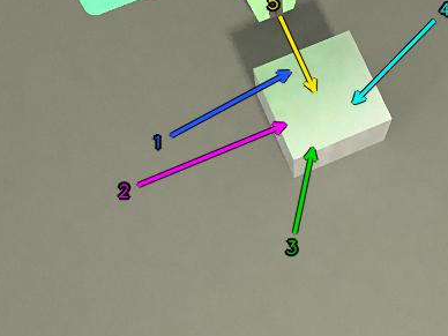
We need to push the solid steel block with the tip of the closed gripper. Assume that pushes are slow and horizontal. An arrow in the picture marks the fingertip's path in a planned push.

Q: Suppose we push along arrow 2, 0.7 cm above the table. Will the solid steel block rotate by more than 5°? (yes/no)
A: no
